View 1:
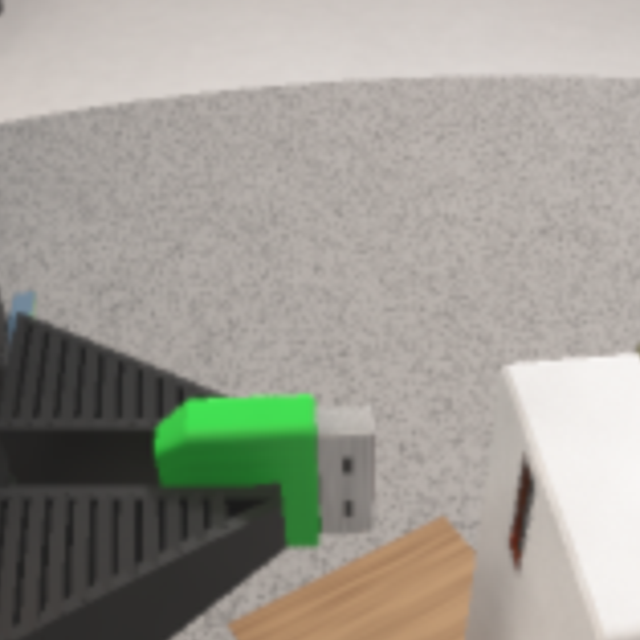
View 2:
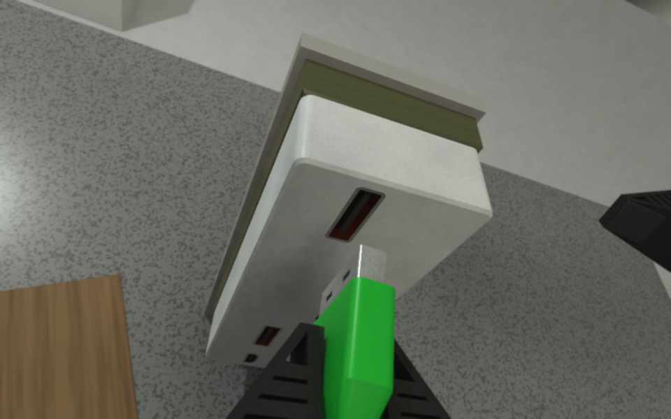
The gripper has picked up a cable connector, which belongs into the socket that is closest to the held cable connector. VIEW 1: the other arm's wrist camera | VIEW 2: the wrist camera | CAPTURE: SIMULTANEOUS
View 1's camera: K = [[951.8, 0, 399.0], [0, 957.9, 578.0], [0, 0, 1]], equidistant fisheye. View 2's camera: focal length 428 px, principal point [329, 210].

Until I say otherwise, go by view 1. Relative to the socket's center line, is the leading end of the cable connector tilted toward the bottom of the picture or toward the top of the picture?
down
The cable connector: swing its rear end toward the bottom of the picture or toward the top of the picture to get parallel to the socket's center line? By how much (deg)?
5 deg down
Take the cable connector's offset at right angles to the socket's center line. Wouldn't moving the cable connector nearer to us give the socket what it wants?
No
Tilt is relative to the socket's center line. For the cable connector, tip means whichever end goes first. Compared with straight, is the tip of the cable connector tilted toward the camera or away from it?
The tip is tilted 3° toward the camera.
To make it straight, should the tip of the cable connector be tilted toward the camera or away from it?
The tip should be tilted 3° away from the camera.
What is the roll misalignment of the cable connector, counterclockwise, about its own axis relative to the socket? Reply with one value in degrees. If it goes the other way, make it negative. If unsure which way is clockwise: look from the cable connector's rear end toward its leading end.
0
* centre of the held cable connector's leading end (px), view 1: [373, 472]
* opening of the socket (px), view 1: [521, 517]
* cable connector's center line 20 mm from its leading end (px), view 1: [262, 476]
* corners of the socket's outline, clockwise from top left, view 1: [524, 455], [535, 485], [517, 573], [509, 545]
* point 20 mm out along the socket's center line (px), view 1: [418, 530]
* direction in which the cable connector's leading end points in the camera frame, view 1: [1.00, -0.04, 0.07]
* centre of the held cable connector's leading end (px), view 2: [352, 274]
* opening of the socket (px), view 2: [353, 217]
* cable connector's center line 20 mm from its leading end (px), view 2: [344, 350]
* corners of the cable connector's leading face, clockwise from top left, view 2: [360, 243], [387, 252], [345, 299], [321, 292]
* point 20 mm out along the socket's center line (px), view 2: [353, 272]
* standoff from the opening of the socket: 27.6 mm
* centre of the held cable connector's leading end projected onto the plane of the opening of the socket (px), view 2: [351, 191]
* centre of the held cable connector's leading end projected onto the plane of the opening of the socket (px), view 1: [520, 454]
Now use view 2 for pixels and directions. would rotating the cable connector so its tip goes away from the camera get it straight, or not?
no
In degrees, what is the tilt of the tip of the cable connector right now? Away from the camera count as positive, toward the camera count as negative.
+3°
